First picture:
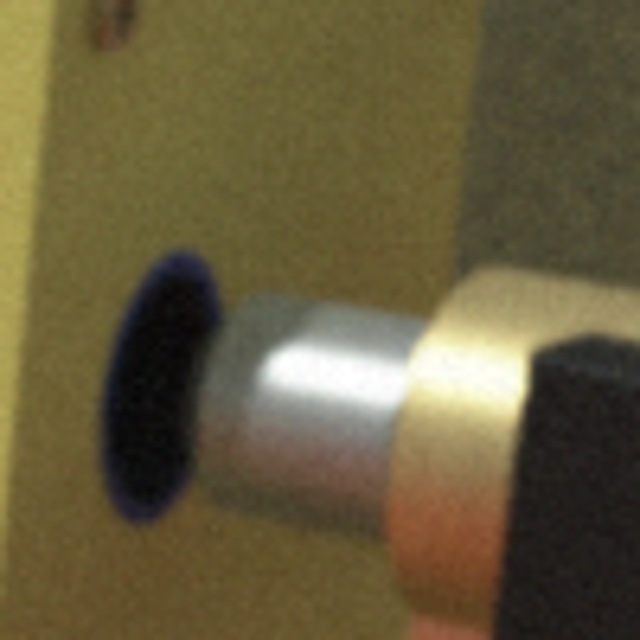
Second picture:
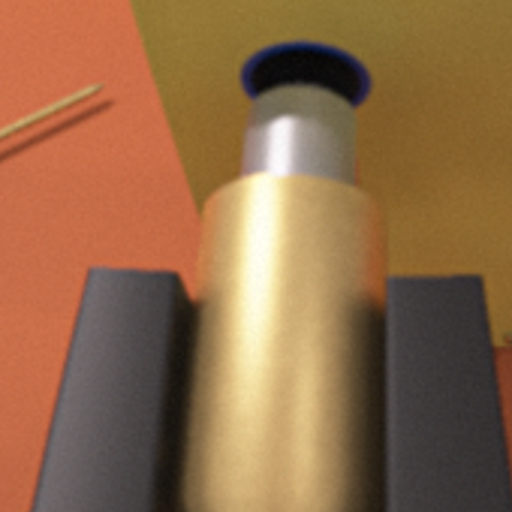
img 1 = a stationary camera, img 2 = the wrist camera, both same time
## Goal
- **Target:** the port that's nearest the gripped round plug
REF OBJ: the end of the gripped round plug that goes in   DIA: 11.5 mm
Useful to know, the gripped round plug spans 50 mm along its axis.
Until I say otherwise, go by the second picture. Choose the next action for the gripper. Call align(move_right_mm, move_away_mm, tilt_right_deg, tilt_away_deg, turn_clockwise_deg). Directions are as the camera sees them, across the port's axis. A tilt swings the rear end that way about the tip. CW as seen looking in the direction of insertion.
align(0.1, 0.1, 0, 0, 0)
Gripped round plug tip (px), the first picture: (216, 397)
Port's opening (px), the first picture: (162, 388)
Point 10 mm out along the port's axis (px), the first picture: (337, 422)
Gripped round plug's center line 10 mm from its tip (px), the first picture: (393, 431)
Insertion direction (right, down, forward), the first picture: [-0.90, -0.21, 0.39]
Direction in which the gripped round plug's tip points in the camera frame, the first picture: [-0.90, -0.21, 0.39]
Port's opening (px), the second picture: (305, 82)
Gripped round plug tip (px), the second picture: (303, 105)
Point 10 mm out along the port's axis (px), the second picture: (300, 160)
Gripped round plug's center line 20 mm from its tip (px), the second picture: (292, 275)
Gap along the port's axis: 3 mm
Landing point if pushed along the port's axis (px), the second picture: (304, 81)
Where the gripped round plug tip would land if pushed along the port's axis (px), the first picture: (161, 386)
